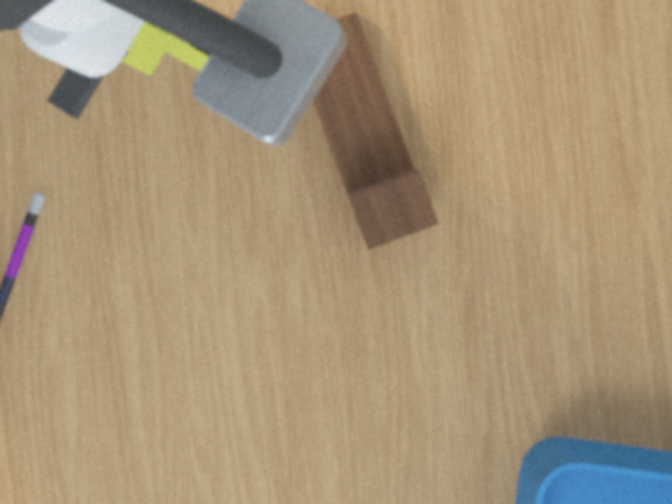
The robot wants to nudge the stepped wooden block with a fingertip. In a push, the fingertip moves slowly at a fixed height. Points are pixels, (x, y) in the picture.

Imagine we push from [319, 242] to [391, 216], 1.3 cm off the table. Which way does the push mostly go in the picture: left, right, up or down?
right

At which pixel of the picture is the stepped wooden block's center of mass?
[371, 156]

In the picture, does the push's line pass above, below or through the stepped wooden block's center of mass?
Below it

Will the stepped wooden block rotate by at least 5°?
Yes
